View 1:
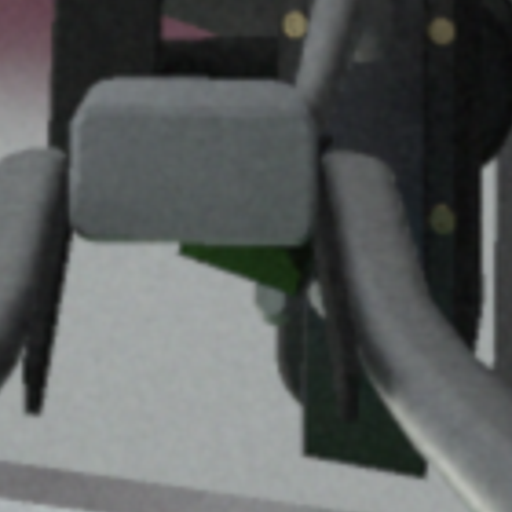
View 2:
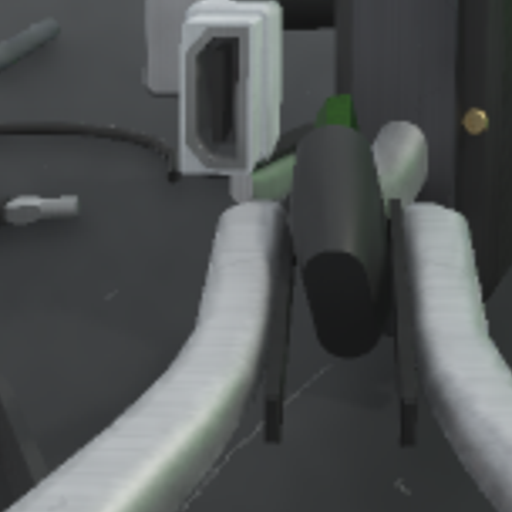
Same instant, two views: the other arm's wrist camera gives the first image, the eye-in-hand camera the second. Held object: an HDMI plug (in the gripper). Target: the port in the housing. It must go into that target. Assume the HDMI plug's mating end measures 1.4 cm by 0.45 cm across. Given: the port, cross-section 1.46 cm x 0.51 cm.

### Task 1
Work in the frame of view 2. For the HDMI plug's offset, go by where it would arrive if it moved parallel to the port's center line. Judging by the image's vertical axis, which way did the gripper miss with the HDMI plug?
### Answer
Down

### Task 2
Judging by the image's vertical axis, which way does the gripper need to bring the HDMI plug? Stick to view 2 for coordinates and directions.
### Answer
Up

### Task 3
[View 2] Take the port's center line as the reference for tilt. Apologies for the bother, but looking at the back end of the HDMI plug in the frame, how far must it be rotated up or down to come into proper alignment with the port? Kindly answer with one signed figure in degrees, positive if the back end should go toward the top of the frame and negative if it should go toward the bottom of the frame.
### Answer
+19°

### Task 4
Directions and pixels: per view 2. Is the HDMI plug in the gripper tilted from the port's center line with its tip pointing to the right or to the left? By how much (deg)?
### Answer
0 degrees

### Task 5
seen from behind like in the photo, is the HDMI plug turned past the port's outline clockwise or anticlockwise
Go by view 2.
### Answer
anticlockwise

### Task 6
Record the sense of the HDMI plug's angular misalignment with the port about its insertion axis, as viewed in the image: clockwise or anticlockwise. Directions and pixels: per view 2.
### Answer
anticlockwise
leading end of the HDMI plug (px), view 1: (239, 256)
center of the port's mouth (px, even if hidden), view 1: (193, 119)
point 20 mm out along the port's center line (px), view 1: (194, 88)
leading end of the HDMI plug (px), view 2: (343, 148)
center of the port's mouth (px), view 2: (216, 98)
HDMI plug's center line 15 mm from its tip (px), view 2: (342, 226)
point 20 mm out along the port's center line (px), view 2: (187, 133)
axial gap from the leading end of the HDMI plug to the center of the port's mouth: 2.3 mm
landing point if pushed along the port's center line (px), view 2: (343, 143)
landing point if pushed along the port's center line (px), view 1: (239, 263)

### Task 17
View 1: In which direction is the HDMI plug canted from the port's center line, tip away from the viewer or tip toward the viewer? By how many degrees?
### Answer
Can't tell exactly from this view: somewhere between 10 degrees toward and 18 degrees away. I'd look again from closer, or from another side.
